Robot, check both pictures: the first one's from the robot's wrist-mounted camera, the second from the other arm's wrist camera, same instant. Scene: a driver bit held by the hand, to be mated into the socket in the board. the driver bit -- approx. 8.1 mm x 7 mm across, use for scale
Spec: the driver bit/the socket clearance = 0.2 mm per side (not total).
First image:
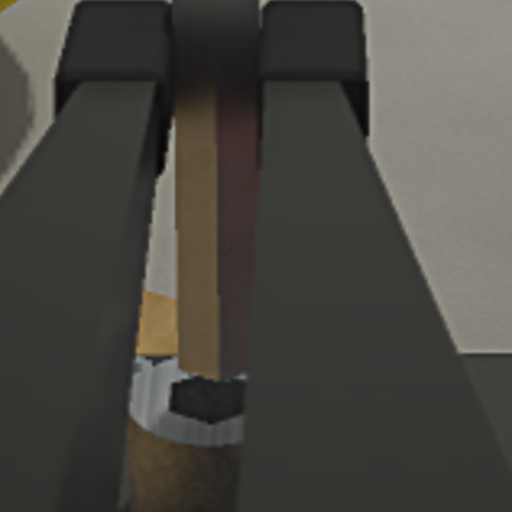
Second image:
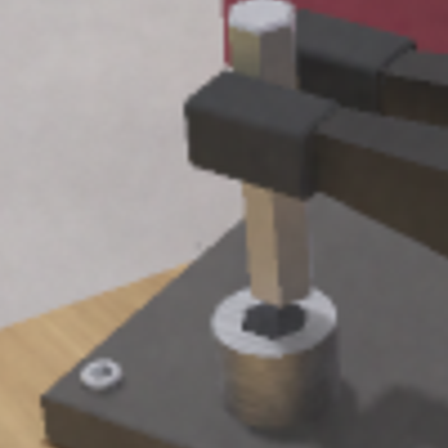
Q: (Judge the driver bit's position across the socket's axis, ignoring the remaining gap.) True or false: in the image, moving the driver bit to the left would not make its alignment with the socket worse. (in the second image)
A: True
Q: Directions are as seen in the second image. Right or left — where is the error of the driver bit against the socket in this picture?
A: Right
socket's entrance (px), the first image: (212, 396)
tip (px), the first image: (220, 361)
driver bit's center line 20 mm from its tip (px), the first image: (218, 143)
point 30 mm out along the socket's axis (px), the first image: (209, 71)
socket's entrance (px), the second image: (274, 318)
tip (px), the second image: (283, 290)
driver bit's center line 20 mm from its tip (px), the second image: (271, 146)
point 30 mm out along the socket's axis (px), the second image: (256, 102)
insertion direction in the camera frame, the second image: [0.06, 0.82, 0.57]
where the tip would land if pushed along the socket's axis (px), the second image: (285, 318)
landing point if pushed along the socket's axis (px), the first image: (221, 403)
